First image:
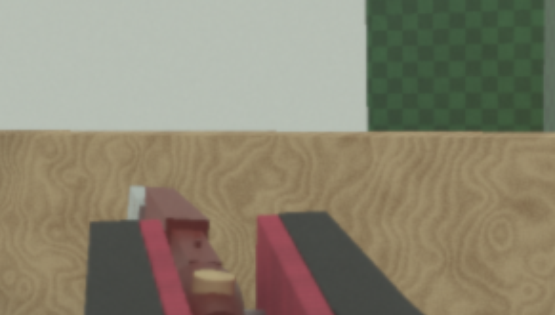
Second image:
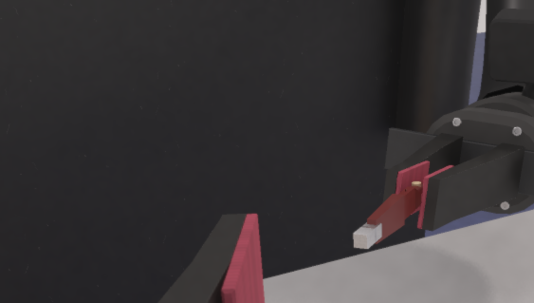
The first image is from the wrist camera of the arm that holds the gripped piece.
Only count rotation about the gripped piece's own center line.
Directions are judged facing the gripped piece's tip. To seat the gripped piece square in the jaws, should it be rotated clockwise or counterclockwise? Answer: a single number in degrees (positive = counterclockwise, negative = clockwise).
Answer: -6

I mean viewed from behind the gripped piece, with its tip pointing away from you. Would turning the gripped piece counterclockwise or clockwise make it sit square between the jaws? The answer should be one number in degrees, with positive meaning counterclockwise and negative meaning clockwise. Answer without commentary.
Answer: 6

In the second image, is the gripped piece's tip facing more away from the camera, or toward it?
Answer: Toward
